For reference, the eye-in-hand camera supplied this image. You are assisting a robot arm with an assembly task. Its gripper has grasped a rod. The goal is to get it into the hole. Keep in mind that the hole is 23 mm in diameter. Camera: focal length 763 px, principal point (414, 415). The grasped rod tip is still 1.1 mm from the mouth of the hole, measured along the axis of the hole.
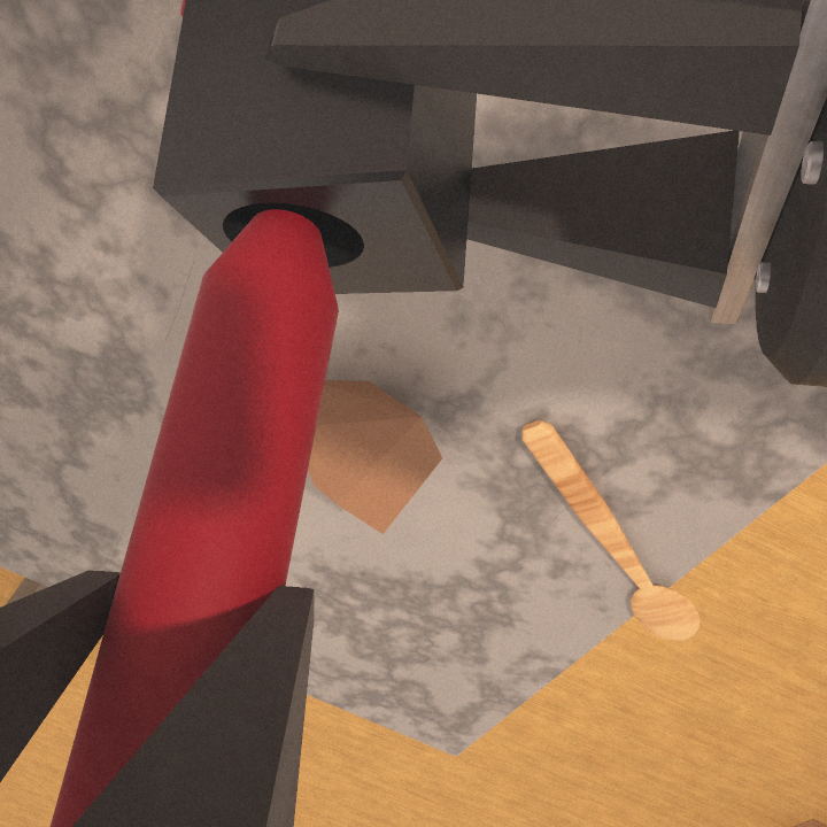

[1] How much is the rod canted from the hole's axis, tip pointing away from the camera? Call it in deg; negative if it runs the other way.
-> 8
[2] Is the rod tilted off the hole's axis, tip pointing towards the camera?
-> No
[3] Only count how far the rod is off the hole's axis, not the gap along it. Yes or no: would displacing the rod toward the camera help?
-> No
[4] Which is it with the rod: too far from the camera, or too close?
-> Too close to the camera, 4.2 mm.
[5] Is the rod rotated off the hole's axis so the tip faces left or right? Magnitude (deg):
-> 5 degrees right
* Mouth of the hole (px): (294, 238)
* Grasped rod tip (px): (286, 231)
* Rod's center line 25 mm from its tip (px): (253, 373)
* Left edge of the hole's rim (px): (222, 226)
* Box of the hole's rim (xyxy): [223, 202, 363, 268]
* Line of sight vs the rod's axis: 56 degrees
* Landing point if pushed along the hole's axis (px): (287, 225)
